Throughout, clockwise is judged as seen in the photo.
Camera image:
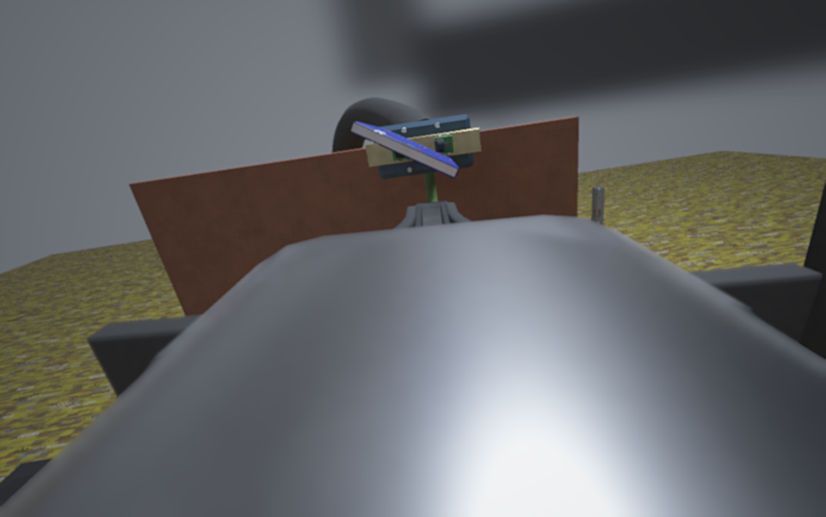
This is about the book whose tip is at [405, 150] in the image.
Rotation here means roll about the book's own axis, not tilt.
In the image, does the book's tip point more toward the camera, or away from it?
toward

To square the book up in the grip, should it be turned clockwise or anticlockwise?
anticlockwise
